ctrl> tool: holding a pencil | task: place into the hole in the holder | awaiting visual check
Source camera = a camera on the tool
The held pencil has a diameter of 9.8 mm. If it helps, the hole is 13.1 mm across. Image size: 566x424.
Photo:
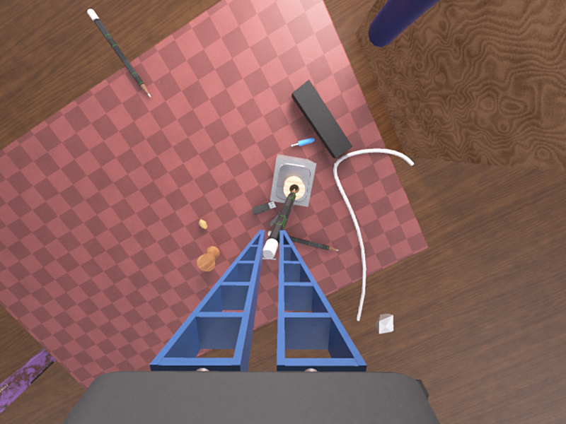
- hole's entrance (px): (294, 189)
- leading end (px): (294, 189)
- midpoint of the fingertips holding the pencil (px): (272, 234)
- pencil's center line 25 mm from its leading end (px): (291, 196)
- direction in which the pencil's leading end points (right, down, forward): [0.17, -0.40, 0.90]
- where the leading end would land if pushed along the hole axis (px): (294, 188)
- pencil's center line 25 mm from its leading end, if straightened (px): (295, 193)

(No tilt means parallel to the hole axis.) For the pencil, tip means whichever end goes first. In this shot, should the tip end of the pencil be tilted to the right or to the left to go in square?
It should be tilted to the left.

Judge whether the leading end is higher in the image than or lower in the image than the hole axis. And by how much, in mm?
higher, 1.5 mm

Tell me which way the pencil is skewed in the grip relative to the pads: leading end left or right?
right

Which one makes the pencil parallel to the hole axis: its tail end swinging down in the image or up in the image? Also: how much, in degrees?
up, 9°

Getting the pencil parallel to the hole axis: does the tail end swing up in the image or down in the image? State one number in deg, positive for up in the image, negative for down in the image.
9
